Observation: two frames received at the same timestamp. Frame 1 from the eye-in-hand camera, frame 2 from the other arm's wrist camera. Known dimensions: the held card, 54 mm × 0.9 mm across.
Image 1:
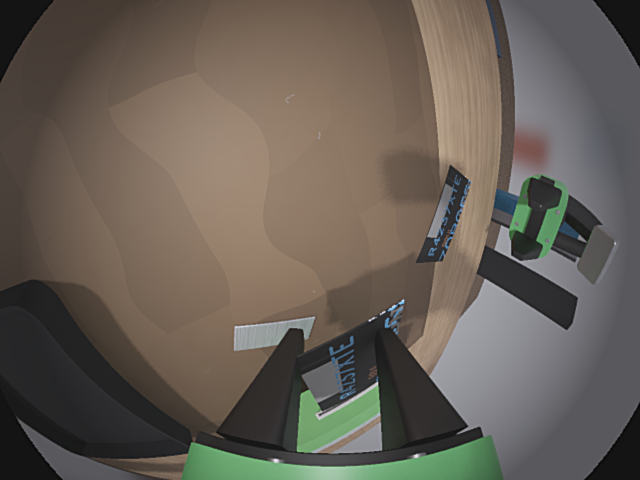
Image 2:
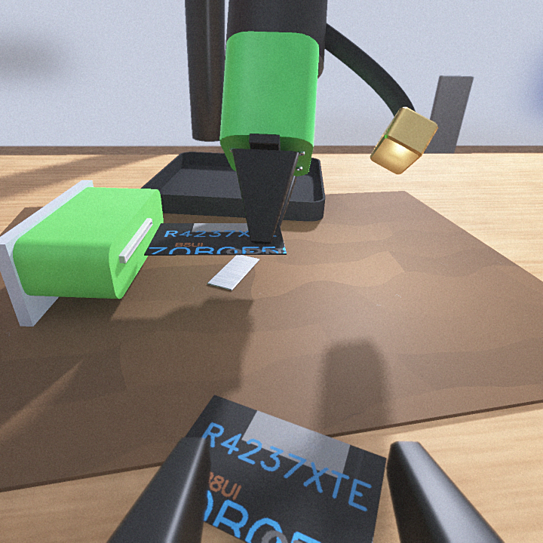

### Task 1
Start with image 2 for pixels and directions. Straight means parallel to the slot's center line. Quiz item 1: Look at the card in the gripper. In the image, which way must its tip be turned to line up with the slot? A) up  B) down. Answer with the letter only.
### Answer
A
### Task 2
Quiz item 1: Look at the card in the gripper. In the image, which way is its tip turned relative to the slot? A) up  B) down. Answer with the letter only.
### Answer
B
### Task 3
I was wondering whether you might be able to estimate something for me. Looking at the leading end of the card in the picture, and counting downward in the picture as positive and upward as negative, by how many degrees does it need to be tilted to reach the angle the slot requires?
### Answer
-2°
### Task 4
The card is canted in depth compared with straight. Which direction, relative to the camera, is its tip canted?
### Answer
Toward the camera
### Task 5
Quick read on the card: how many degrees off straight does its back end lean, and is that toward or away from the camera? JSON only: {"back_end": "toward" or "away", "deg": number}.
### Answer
{"back_end": "away", "deg": 4}
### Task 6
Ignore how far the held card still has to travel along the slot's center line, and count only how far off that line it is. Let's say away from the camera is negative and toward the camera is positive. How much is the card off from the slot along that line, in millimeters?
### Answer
+2.9 mm
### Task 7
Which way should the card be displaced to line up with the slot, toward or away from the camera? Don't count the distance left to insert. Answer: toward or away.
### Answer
away
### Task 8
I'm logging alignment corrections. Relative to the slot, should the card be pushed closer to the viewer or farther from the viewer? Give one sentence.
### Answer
It should be pushed farther from the viewer.
